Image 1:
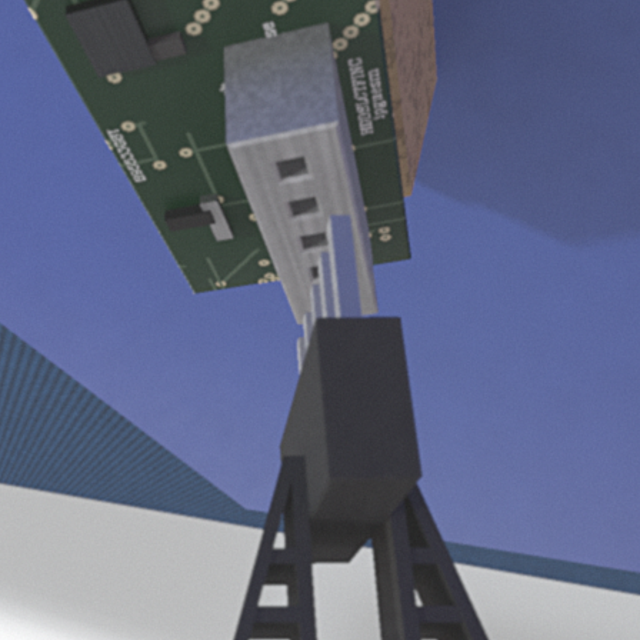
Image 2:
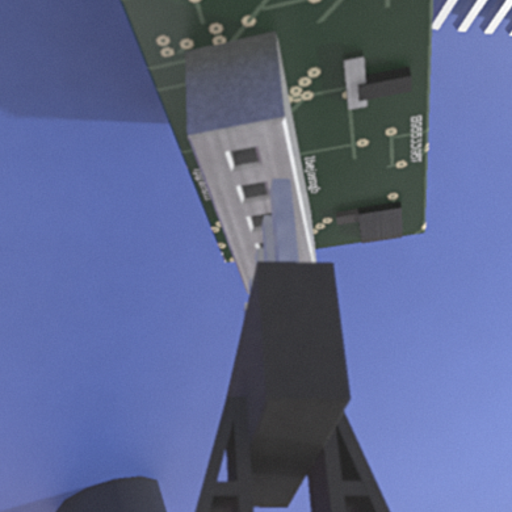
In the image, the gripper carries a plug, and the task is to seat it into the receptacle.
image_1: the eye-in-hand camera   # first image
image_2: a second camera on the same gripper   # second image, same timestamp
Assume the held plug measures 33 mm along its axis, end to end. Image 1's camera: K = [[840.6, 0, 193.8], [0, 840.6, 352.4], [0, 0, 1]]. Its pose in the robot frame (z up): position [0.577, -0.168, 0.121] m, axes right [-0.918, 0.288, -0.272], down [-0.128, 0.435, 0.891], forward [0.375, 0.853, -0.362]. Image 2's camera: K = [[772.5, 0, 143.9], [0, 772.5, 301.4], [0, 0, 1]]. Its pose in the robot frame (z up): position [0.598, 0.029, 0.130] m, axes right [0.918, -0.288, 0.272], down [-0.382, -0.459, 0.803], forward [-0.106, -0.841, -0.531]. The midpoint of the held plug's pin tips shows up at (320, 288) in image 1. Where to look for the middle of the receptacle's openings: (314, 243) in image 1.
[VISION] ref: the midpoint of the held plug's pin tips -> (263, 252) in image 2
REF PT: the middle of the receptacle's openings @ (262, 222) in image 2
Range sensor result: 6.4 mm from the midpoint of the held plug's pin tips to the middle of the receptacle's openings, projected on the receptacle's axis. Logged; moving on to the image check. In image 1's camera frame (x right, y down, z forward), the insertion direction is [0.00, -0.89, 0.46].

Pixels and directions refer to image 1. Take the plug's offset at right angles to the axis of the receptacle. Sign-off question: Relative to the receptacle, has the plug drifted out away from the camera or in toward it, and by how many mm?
Out away from the camera, 1 mm
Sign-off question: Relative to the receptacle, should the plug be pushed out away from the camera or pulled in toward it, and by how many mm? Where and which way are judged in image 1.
In toward the camera, 1 mm
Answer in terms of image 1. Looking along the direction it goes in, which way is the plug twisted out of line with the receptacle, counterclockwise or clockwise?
It's twisted 17° clockwise out of line.
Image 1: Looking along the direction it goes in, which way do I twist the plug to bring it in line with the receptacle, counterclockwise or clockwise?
Twist it 17° counterclockwise.
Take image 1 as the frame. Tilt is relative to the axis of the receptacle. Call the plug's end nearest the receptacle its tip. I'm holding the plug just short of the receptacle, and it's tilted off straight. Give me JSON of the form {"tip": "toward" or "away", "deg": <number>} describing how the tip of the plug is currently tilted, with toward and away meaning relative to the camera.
{"tip": "toward", "deg": 2}
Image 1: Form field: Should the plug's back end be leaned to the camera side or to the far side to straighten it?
The back end should be leaned 2° to the camera side.
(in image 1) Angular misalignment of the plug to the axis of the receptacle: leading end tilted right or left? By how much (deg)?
0 degrees
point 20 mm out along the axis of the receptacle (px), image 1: (325, 375)
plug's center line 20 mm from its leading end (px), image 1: (332, 428)
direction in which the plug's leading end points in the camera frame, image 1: [-0.02, -0.90, 0.43]
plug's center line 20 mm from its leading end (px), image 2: (272, 374)
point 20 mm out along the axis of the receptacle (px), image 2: (272, 338)
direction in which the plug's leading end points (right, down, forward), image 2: [0.02, -0.86, 0.51]
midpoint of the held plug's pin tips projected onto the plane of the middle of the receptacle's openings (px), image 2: (260, 217)
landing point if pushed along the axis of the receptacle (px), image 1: (316, 248)
